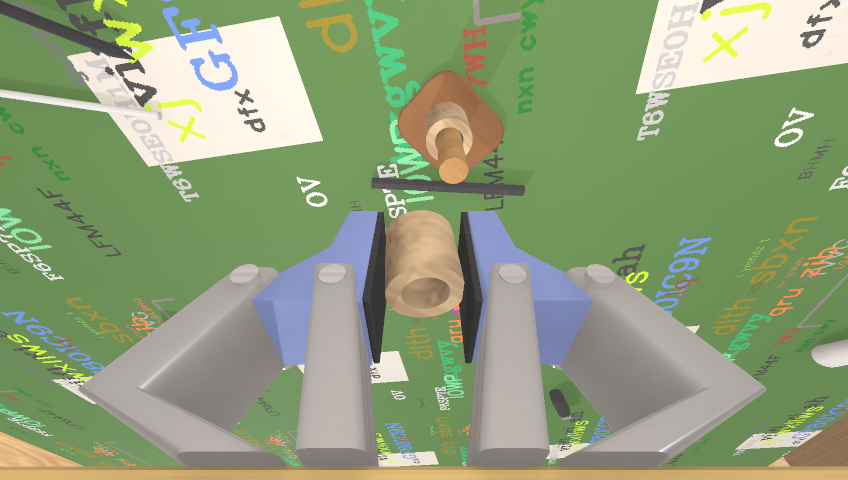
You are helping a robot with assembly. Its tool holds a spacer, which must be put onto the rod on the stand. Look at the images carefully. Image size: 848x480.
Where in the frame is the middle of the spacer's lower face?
[419, 236]
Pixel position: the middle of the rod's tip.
[453, 171]
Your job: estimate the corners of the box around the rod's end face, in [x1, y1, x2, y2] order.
[439, 157, 468, 183]
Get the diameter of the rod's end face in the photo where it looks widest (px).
29
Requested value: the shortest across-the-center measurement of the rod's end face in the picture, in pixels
26
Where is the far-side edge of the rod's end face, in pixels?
[454, 183]
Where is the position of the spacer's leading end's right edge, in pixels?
[452, 232]
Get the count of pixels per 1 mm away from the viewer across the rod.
2.8
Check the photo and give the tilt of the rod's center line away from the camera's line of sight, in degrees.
29
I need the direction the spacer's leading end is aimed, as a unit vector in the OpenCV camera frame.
[-0.09, -0.66, 0.74]
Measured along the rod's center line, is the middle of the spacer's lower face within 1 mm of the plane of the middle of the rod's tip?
no
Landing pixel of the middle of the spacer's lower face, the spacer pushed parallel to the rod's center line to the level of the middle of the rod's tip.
[419, 180]
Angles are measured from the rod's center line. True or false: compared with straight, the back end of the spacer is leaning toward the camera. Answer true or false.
false
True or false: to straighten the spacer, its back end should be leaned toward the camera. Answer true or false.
true
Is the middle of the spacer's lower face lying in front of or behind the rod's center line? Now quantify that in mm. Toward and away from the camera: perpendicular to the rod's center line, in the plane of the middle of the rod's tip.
2.5 mm behind
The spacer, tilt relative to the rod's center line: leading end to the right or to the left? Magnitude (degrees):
5 deg left
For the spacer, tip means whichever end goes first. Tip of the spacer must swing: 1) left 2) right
2
